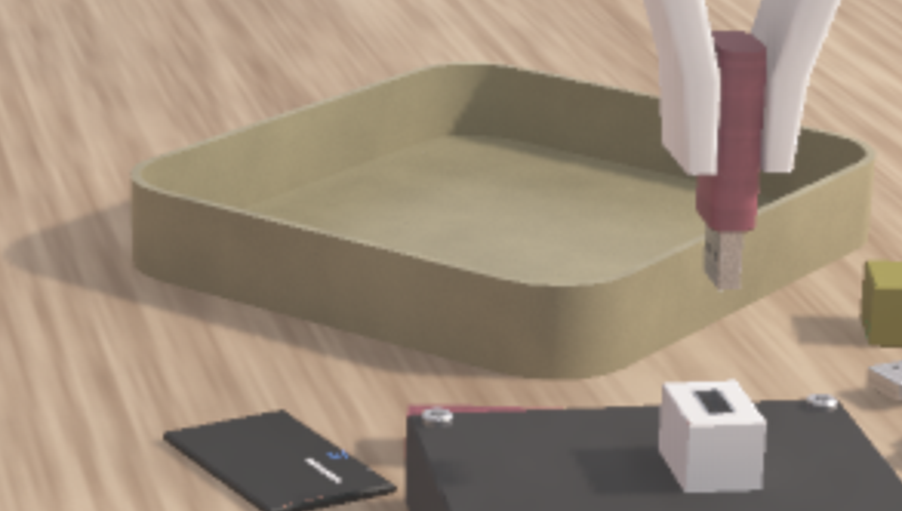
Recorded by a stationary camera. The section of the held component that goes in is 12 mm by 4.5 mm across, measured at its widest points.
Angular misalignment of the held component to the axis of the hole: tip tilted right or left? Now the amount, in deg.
0°
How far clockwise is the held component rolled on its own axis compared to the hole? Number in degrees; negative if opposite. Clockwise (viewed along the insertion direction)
0
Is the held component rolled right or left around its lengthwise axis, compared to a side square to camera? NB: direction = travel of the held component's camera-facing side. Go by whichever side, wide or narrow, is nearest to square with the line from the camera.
right
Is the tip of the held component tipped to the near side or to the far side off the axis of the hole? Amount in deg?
0°
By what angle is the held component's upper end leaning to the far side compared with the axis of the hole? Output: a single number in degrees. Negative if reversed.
0
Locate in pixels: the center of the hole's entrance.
(713, 401)
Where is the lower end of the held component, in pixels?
(721, 280)
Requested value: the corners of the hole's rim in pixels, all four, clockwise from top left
(693, 391), (718, 390), (733, 412), (709, 413)
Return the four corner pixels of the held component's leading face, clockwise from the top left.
(702, 270), (724, 269), (740, 289), (717, 290)
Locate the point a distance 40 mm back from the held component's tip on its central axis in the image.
(734, 75)
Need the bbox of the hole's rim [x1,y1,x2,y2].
[693, 390, 733, 413]
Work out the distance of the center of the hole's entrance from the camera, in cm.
58.7 cm
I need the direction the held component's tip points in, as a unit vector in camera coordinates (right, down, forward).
[-0.03, 0.89, 0.46]
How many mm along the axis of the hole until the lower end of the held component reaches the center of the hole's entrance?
25.1 mm
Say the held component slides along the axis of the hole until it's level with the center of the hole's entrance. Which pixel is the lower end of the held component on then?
(712, 402)
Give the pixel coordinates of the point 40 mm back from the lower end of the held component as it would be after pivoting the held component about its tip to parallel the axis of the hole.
(734, 75)
